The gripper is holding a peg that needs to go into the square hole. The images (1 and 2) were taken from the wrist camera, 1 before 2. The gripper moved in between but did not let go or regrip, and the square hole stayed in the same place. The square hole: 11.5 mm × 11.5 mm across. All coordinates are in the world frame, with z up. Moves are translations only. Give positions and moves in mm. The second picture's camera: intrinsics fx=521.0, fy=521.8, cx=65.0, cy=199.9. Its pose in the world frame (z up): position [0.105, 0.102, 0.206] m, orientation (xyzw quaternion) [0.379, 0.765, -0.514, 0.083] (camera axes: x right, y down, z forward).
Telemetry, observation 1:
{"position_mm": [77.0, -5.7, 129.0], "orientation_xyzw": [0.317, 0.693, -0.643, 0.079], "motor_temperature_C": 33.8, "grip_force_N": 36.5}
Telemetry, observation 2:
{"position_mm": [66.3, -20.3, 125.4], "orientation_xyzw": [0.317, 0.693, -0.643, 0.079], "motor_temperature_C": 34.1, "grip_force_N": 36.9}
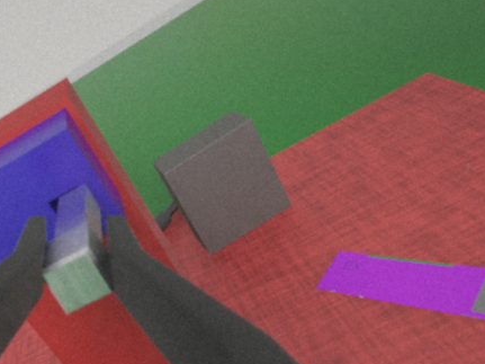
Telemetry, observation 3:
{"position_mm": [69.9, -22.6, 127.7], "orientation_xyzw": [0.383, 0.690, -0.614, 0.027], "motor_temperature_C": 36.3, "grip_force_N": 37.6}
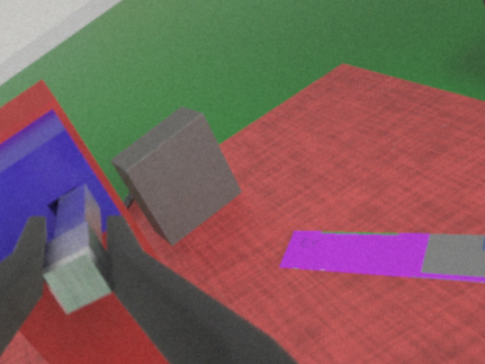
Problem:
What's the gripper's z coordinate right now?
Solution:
127.7

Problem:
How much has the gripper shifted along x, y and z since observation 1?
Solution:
[-7.1, -16.9, -1.3]
